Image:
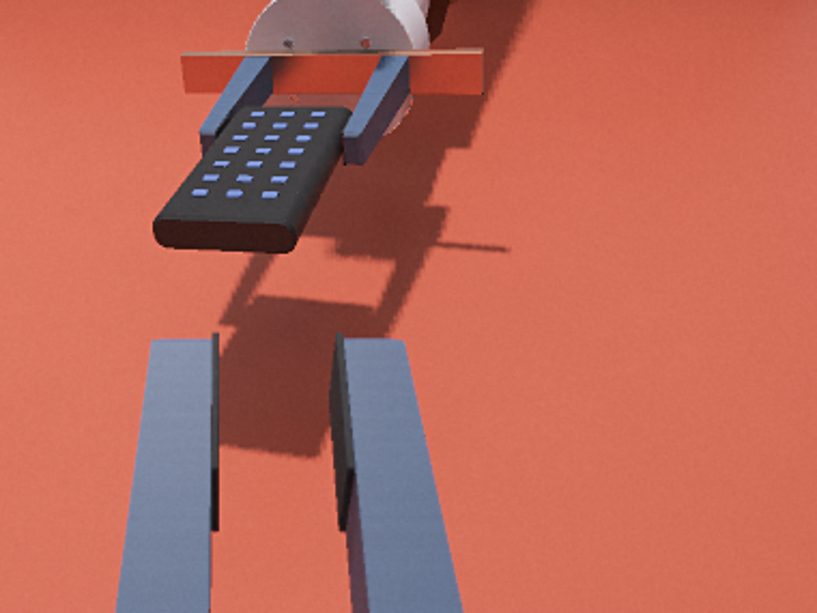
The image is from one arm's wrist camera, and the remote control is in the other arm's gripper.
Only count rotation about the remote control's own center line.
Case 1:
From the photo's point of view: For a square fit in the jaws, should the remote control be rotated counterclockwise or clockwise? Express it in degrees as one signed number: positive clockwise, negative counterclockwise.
0

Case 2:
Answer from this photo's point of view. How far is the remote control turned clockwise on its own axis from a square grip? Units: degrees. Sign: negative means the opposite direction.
0
